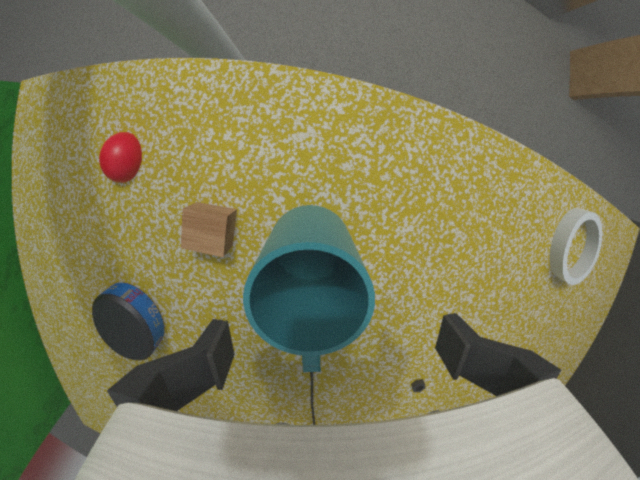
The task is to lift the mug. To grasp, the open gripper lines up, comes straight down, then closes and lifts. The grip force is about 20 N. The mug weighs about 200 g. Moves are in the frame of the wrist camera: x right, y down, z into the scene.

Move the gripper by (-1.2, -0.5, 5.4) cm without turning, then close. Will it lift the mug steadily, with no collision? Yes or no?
Yes
